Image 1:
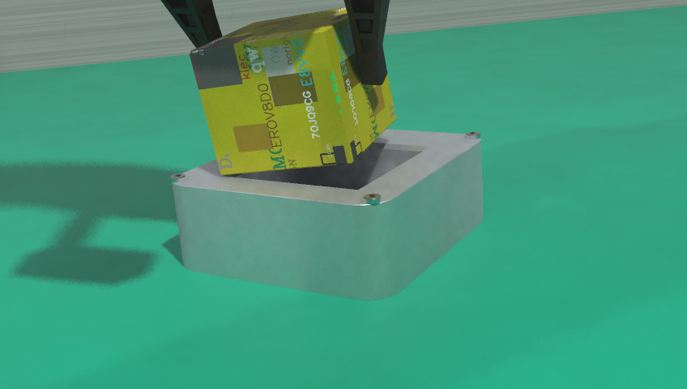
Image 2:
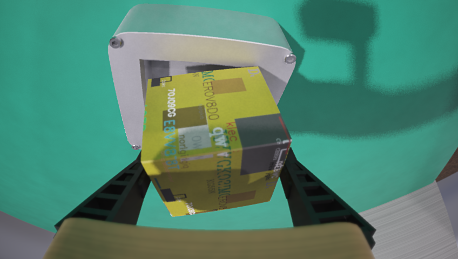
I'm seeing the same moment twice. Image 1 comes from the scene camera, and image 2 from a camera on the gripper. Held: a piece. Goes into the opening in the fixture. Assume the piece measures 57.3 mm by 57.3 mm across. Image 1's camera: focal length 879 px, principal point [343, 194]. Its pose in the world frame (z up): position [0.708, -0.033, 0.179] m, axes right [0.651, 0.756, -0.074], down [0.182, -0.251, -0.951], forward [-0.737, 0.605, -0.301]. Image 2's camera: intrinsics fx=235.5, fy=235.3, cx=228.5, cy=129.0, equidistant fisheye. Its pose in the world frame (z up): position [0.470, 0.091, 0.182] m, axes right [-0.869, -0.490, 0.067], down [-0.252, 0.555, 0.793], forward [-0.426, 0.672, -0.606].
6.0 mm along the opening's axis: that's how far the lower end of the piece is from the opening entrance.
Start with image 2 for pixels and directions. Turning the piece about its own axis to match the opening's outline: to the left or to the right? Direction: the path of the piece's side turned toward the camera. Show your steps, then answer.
Across its leading end, its midline runs from [159, 117] to [253, 105]
Matched to the opening, that would run from [158, 111] to [252, 110]
So it's rolled about 10° to the left
Final answer: Right

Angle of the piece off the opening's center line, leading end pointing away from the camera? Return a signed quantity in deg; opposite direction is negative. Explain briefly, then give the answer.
Leading end at [206, 110]
50 mm back along its center line: [220, 186]
If it were straight, that would be at [208, 189]
The difference has a component of 2.9 px nearer to the camera
At about 0.84 px/mm, that's 2.9 / 0.84 = 3.5 mm
Its back end leans asin(3.5 / 50) = 4° that way, so its leading end points further from the camera
Final answer: 4

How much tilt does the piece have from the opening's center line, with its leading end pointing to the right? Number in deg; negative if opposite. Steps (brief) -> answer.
Leading end at [206, 110]
50 mm back along its center line: [220, 186]
If it were straight, that would be at [208, 189]
The difference has a component of 11.6 px to the right
At about 2.14 px/mm, that's 11.6 / 2.14 = 5.4 mm
Its back end leans asin(5.4 / 50) = 6° that way, so its leading end points to the left
Final answer: -6

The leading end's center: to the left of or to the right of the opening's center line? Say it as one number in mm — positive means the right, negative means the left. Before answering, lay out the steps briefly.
Leading end at [206, 110], opening at [194, 104]
Gap along the axis ≈ 6.0 mm
Pushed straight in, it lands at [206, 103]
Its miss has a component of 11.7 px to the right
Scale that way ≈ 1.64 px/mm
Offset = 11.7 / 1.64 = 7.1 mm
Final answer: 7.1
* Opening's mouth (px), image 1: [329, 160]
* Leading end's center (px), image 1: [312, 146]
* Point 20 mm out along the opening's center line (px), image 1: [325, 114]
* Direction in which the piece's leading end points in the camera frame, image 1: [0.20, 0.93, 0.31]
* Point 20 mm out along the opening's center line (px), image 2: [194, 130]
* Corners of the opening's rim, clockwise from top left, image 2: [143, 62], [254, 71], [233, 135], [150, 130]
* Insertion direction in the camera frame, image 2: [-0.07, -0.79, 0.61]
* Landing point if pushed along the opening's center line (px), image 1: [313, 160]

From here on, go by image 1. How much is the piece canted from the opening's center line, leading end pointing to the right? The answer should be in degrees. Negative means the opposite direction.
7

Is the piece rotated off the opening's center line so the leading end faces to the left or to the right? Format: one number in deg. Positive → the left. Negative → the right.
-7
